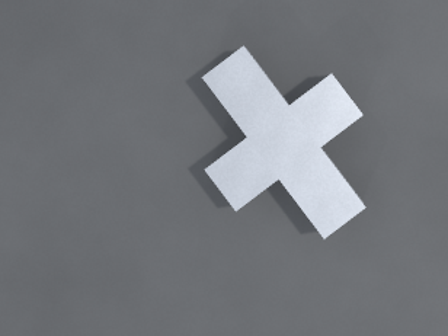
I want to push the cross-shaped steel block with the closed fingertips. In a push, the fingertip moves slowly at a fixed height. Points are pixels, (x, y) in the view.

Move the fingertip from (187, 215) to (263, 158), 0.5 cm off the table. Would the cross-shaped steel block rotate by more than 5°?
No
